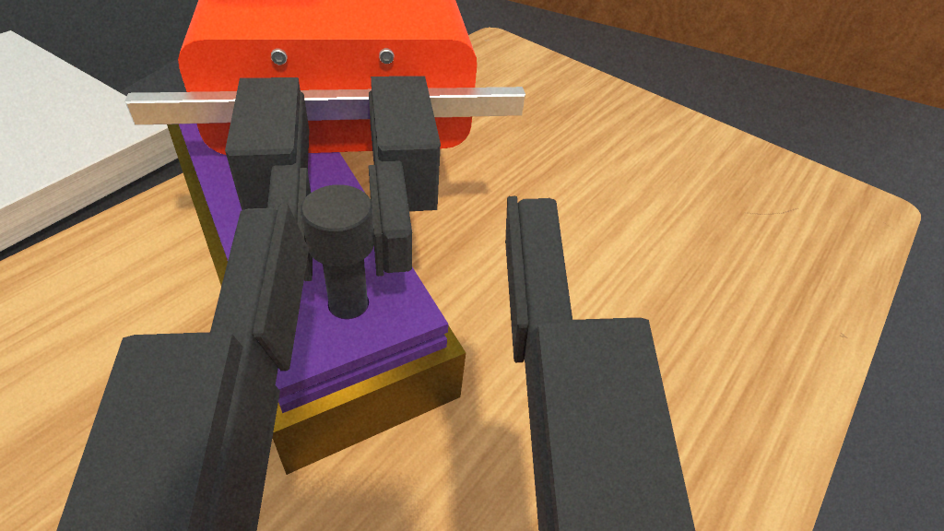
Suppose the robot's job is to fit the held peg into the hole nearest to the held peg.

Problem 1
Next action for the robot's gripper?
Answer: It's lined up and straight, so guide it straight in.
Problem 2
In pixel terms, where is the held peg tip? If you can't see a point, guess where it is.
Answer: (348, 303)
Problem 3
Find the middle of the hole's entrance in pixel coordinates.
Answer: (348, 303)
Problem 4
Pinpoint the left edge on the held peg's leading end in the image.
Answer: (329, 306)
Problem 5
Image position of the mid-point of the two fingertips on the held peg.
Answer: (342, 259)
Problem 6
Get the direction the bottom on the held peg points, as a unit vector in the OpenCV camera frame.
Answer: [-0.08, 0.68, 0.73]
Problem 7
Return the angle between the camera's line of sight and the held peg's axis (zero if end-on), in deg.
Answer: 40°
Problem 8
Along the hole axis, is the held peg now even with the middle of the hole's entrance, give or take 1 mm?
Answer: yes
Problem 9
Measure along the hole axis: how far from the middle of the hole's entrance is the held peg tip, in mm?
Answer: 0.2 mm
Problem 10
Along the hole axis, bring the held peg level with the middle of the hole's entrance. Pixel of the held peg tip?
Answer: (348, 303)
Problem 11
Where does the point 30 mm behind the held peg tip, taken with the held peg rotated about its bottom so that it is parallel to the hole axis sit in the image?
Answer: (339, 227)
